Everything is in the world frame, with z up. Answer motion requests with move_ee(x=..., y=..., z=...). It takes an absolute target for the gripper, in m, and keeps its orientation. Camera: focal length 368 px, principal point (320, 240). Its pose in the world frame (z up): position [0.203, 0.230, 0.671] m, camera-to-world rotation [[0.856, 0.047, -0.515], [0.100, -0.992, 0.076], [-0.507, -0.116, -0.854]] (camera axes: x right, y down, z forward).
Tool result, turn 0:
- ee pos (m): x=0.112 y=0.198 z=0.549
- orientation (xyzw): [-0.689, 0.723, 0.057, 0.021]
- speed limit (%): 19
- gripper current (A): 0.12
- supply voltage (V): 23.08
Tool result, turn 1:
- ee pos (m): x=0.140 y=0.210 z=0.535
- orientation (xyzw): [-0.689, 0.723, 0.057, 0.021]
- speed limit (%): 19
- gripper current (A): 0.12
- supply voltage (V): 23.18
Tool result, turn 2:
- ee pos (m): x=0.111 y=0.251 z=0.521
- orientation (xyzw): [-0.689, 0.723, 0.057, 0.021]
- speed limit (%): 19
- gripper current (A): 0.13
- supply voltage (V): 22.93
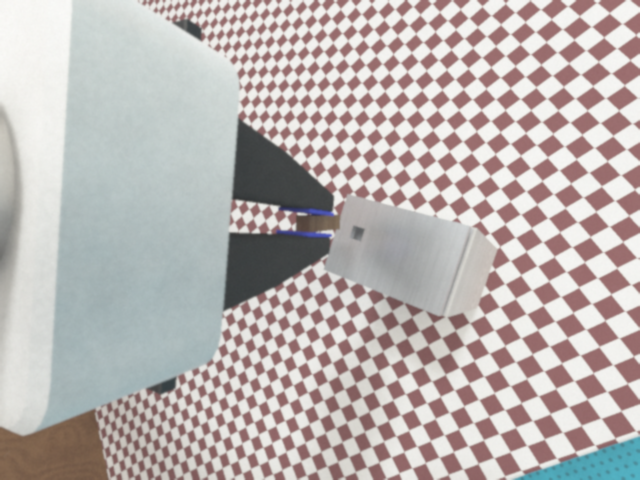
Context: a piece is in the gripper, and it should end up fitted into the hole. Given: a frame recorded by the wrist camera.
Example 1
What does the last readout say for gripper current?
0.13 A
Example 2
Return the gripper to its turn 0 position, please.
move_ee(x=0.112, y=0.198, z=0.549)
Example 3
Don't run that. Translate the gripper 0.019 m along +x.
move_ee(x=0.130, y=0.251, z=0.521)
